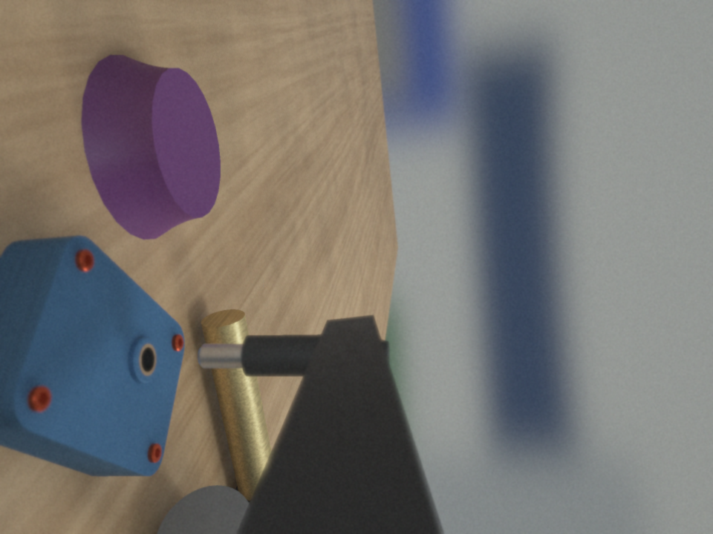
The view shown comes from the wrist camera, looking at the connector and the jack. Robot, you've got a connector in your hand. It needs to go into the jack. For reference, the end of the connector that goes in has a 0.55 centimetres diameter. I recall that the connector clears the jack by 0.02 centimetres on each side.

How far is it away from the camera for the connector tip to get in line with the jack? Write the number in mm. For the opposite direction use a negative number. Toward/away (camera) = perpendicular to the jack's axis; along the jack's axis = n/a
4

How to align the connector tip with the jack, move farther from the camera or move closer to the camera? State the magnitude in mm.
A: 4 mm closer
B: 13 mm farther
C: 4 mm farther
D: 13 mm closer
C

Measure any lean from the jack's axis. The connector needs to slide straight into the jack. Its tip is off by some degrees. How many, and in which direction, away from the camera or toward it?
2.8 degrees, toward the camera.

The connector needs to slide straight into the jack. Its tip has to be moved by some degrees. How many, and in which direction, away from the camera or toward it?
2.8 degrees, away from the camera.

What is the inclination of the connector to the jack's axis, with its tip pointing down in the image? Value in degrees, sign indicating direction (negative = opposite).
-1.8

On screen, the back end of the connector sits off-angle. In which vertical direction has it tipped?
Down
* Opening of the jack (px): [147, 359]
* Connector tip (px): [201, 356]
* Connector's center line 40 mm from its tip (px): [376, 355]
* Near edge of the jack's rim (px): [141, 359]
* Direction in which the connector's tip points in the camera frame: [-0.99, 0.02, 0.12]
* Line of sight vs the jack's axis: 59.8°
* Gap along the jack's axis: 16 mm
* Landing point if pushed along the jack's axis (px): [137, 358]
